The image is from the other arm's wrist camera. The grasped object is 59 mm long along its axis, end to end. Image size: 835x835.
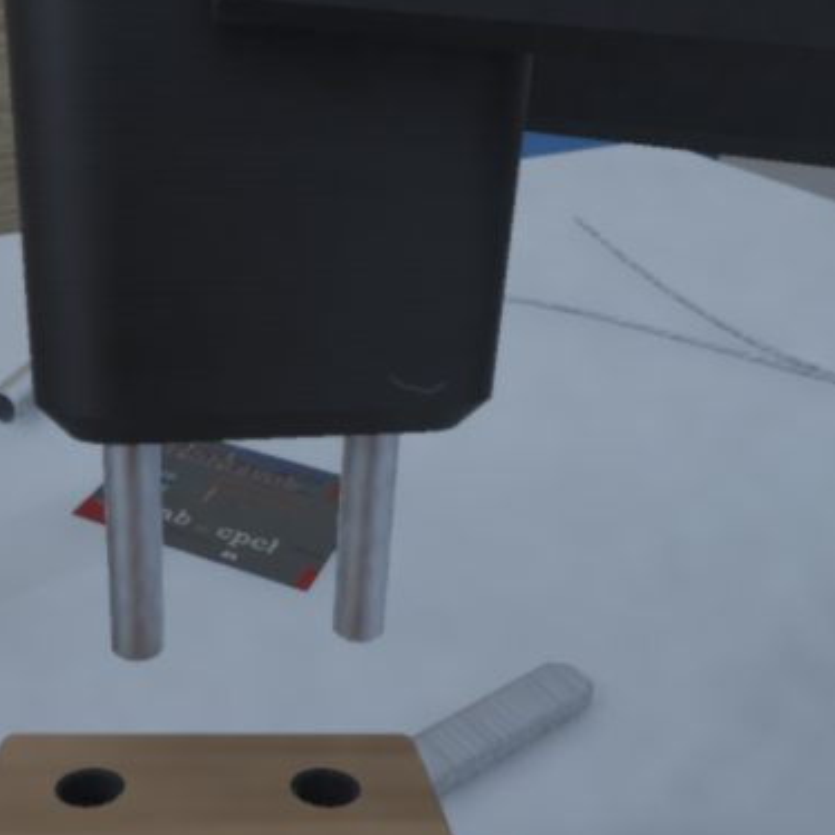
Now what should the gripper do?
Roll the grasped object 11 deg clockwise, as seen from its back end. Move the grasped object 3 mm left and 8 mm closer to the camera. Then push it straight in.
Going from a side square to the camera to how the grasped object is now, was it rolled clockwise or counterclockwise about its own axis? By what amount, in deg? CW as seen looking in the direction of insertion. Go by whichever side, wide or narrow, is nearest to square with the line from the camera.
14 deg counterclockwise
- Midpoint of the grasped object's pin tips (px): (250, 643)
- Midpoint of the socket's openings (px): (207, 787)
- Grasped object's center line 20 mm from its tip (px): (255, 403)
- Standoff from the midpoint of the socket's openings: 9 mm
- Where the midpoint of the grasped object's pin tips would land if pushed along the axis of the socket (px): (248, 738)
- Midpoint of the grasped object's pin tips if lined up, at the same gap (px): (207, 685)
